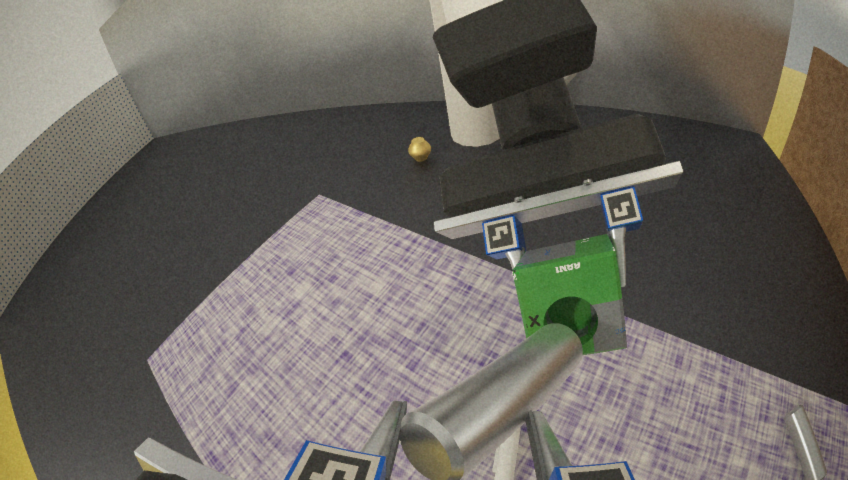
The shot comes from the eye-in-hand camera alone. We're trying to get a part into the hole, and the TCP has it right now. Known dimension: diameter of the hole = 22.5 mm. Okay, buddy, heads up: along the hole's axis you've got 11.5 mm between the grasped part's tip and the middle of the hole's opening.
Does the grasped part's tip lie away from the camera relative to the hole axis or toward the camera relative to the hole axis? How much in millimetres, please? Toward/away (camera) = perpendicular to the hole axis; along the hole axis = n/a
Away, 5.5 mm
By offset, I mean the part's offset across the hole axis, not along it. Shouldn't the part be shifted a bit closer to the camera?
Yes
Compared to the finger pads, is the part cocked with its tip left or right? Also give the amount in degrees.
Right, 39 degrees
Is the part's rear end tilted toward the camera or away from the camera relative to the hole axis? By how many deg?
Toward, 2 degrees
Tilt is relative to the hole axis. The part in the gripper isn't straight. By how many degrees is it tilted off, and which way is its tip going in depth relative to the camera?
2°, tip away from the camera
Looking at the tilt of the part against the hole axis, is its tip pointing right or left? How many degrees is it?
Right, 20 degrees
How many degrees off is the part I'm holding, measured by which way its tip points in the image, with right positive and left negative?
20°
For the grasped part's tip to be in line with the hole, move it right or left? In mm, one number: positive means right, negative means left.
3.2
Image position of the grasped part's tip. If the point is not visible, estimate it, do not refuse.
(559, 347)
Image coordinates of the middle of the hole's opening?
(570, 322)
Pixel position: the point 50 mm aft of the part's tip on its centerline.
(482, 412)
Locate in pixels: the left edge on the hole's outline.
(543, 320)
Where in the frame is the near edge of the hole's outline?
(573, 296)
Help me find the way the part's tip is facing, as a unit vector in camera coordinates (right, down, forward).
[0.71, -0.11, 0.69]
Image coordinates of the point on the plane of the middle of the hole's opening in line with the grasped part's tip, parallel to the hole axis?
(561, 334)
